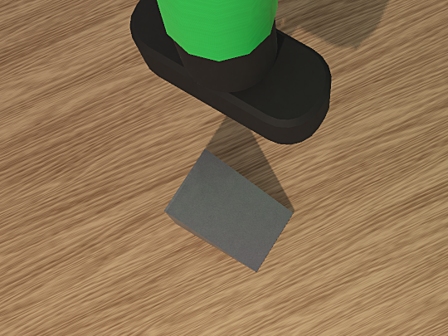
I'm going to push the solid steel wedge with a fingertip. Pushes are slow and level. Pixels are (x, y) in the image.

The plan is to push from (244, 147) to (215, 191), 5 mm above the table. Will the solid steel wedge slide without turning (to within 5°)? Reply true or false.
false
